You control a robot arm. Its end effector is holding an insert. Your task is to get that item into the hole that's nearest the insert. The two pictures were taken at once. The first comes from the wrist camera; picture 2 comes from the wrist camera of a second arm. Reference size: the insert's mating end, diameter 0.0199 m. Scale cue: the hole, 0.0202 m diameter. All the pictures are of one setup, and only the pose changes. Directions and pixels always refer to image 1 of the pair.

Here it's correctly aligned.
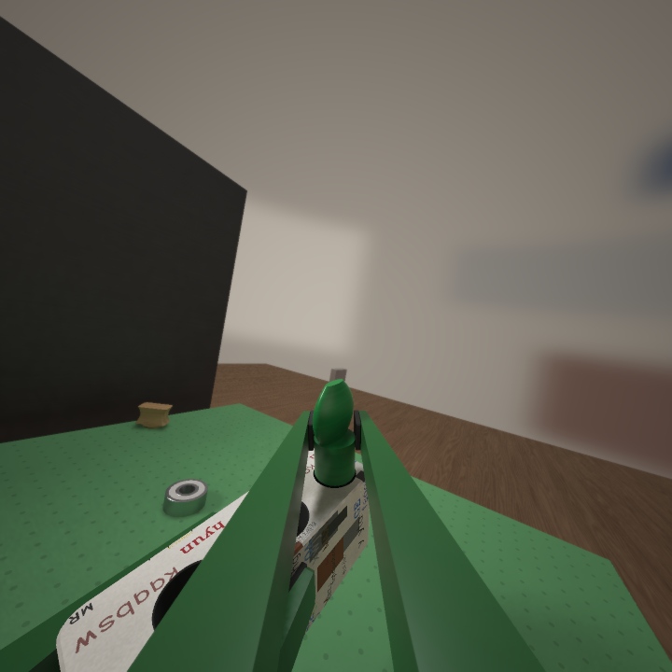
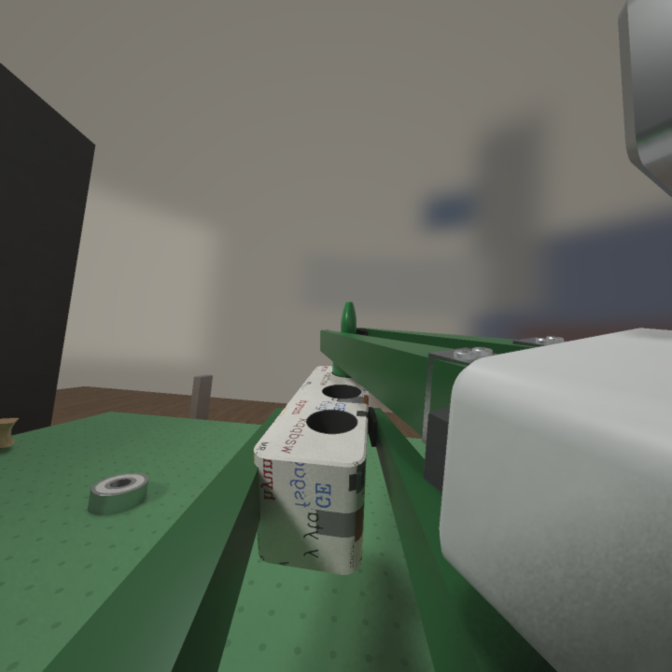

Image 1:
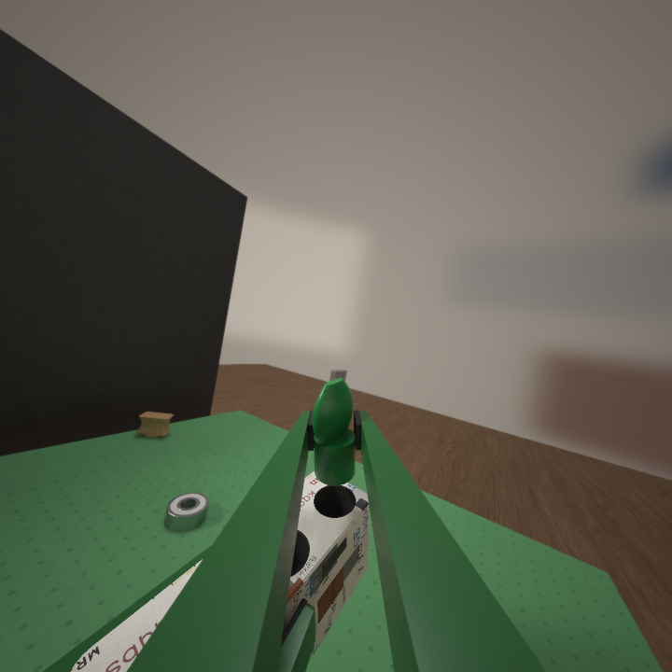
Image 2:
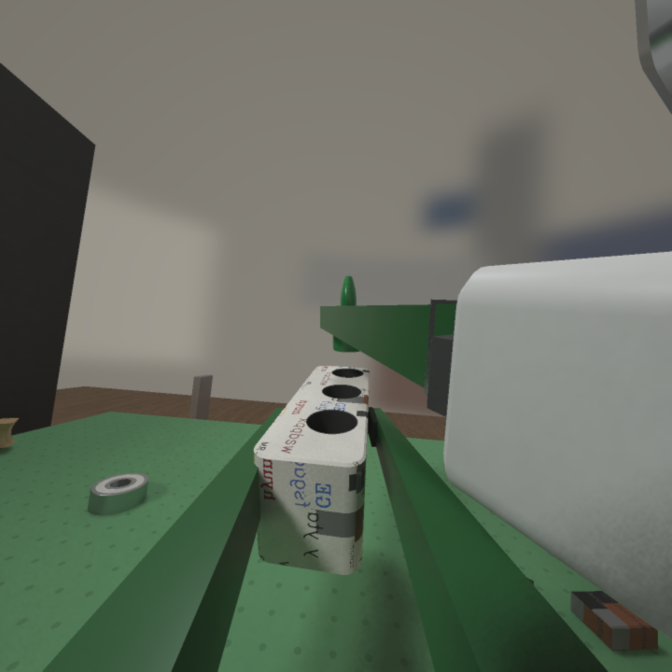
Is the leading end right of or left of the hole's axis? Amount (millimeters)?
0.1 mm right
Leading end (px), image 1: [334, 472]
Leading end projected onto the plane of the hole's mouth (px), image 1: [334, 499]
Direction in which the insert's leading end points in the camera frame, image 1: [0.01, 0.99, 0.15]

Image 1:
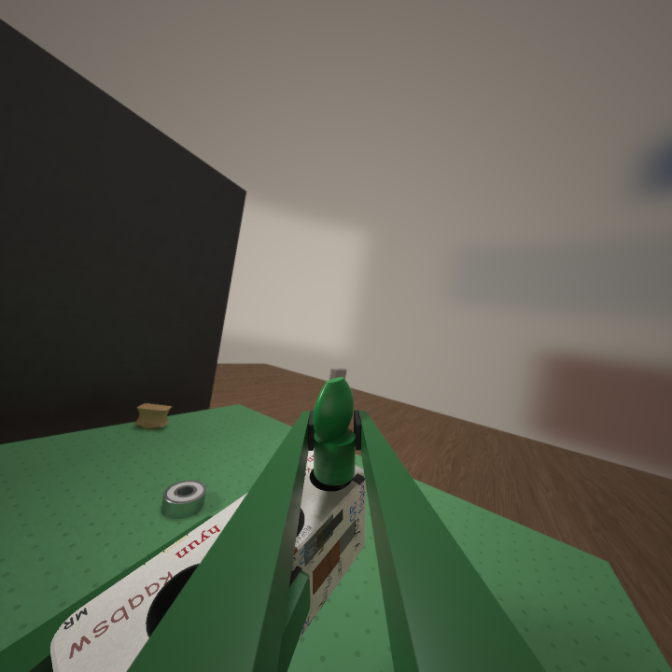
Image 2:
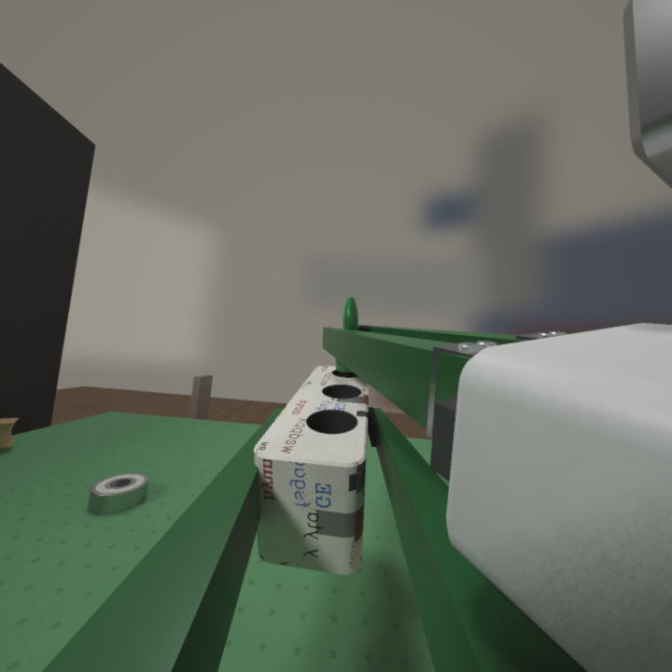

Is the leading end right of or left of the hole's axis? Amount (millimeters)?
1.6 mm right
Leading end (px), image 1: [334, 472]
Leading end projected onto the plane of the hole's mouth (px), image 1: [334, 477]
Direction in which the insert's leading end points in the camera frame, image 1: [-0.01, 0.99, 0.10]

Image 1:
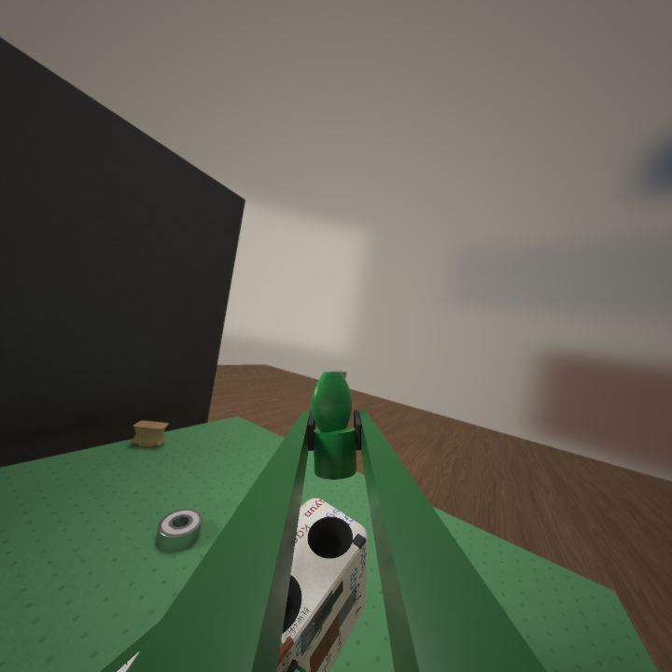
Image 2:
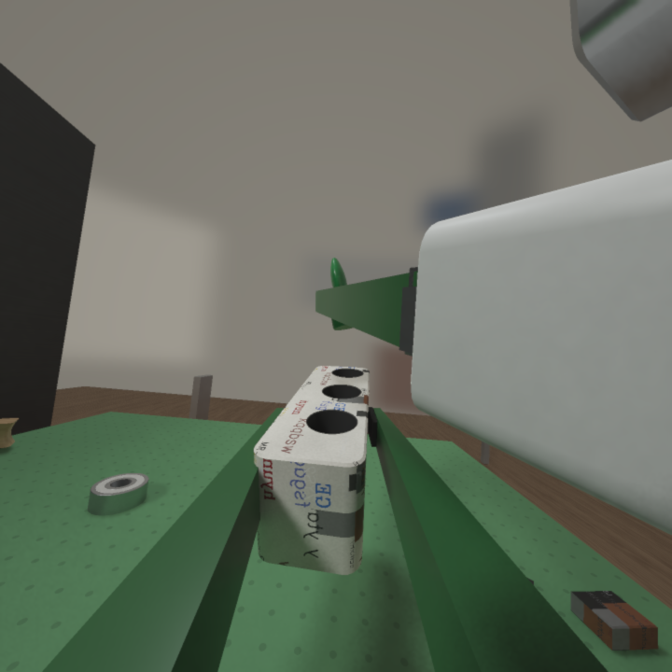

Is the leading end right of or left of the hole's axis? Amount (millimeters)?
2.7 mm right
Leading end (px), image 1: [335, 472]
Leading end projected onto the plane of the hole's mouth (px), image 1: [335, 526]
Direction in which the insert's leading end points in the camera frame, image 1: [0.04, 0.98, -0.18]
